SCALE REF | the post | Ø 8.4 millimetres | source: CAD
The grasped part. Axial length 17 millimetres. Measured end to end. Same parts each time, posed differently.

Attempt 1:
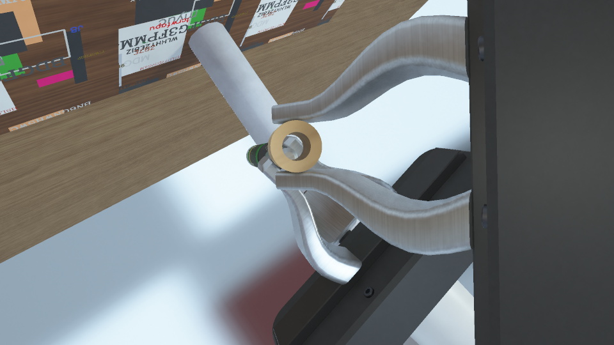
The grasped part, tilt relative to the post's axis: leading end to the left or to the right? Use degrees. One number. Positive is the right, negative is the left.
4.6

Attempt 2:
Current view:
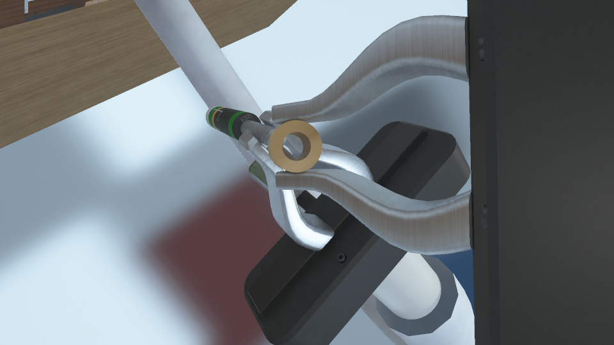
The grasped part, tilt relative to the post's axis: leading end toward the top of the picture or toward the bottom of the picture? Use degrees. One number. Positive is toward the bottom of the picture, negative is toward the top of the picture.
3.6

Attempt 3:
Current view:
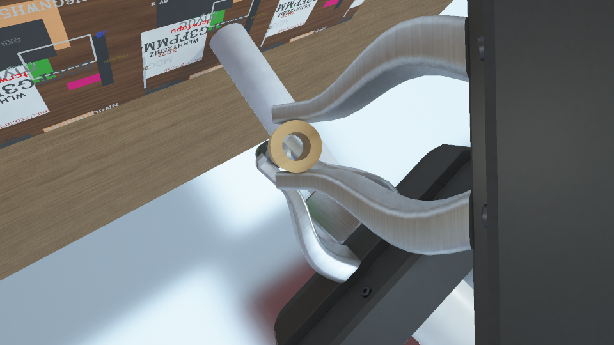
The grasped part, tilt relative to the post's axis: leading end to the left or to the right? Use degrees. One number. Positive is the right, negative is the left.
0.0

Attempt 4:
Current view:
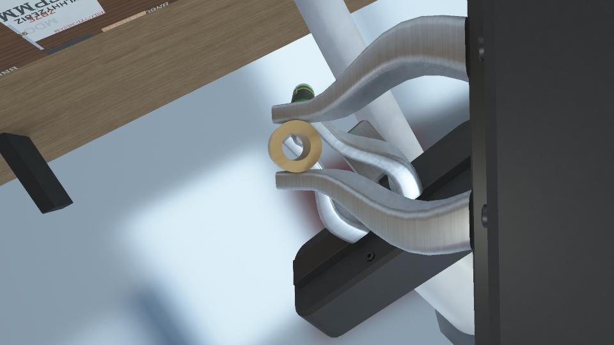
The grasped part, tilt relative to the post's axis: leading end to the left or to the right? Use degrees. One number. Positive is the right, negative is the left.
-7.6

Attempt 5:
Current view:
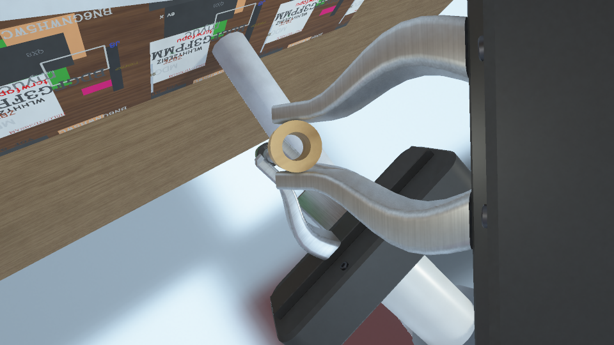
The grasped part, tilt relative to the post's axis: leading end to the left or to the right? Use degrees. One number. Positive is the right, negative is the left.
0.0
